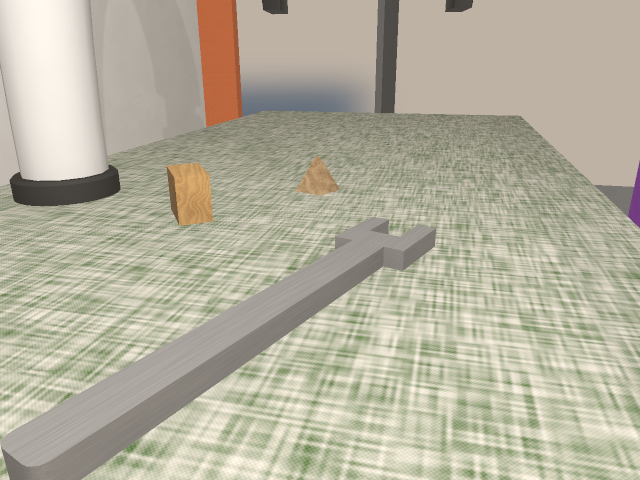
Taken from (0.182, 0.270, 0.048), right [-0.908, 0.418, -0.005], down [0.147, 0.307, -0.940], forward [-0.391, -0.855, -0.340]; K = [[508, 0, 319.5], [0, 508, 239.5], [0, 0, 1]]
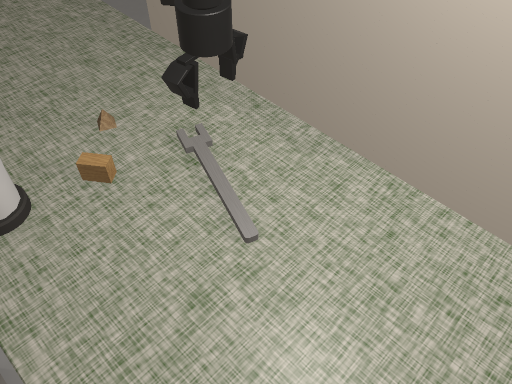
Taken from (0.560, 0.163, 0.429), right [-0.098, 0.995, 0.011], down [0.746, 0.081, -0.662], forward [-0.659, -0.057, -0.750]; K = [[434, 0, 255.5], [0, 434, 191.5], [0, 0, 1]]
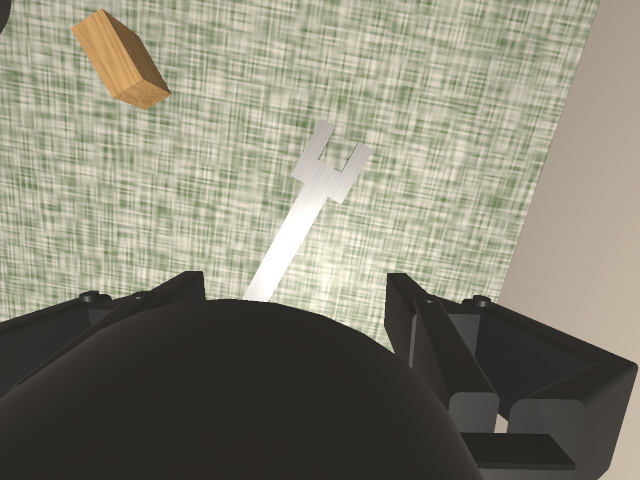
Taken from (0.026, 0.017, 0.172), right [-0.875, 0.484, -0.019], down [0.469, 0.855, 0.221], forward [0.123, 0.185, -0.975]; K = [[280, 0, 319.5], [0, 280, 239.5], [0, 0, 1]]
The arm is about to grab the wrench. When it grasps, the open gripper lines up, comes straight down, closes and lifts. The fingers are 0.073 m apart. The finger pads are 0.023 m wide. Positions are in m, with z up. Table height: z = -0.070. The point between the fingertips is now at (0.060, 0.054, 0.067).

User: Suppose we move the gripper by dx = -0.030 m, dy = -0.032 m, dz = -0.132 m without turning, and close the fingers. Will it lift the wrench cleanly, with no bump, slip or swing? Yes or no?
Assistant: No

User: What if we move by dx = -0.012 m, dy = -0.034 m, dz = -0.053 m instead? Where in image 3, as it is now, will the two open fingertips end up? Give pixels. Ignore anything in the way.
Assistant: (228, 200) and (357, 201)

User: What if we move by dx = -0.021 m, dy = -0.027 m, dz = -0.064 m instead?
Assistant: (253, 202) and (374, 202)

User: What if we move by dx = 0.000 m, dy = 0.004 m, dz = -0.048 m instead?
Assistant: (244, 269) and (371, 270)

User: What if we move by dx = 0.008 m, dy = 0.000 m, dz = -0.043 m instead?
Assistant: (225, 272) and (356, 273)

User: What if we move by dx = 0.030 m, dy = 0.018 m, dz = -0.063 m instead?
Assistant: (223, 299) and (335, 300)

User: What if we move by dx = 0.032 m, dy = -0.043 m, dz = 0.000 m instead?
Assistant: (75, 244) and (260, 246)

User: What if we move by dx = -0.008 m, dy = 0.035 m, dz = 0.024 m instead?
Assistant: (253, 401) and (468, 405)

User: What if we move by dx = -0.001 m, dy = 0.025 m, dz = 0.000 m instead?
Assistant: (240, 345) and (413, 347)
